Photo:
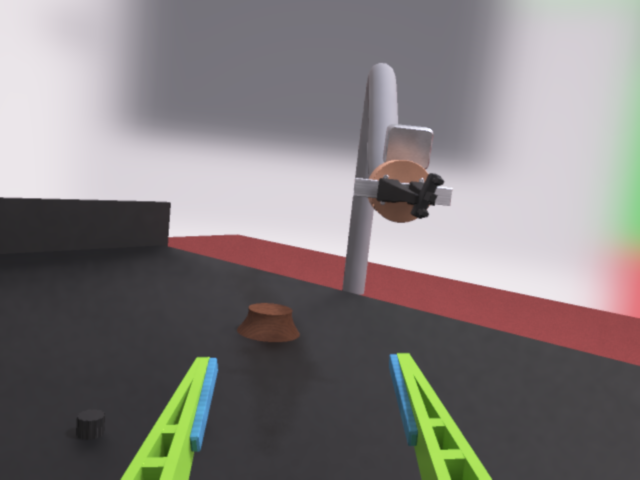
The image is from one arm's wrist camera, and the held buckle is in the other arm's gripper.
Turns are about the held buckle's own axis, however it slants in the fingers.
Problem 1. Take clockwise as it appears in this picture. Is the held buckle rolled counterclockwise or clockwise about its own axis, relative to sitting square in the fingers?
clockwise
